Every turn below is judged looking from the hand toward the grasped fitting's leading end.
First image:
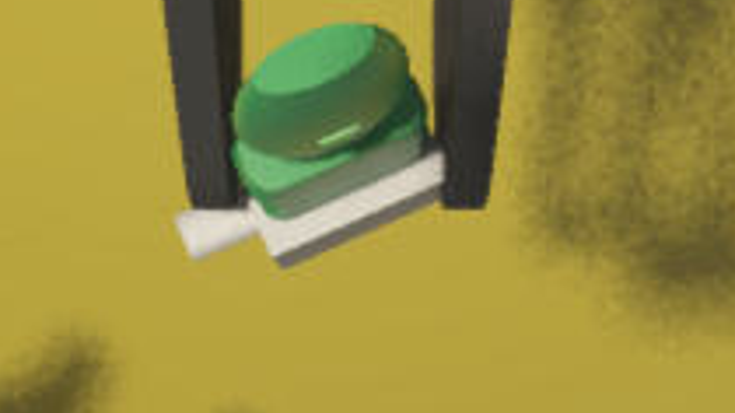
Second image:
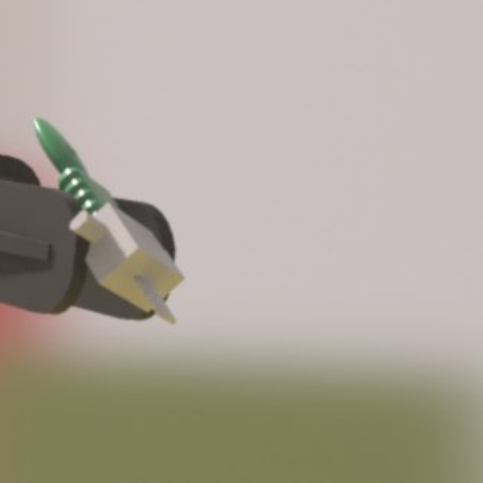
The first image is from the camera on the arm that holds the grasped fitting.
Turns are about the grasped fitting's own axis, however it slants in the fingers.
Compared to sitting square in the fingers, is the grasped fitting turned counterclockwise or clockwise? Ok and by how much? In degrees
counterclockwise, 24°

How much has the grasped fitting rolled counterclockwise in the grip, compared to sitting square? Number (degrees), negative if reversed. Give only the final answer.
24
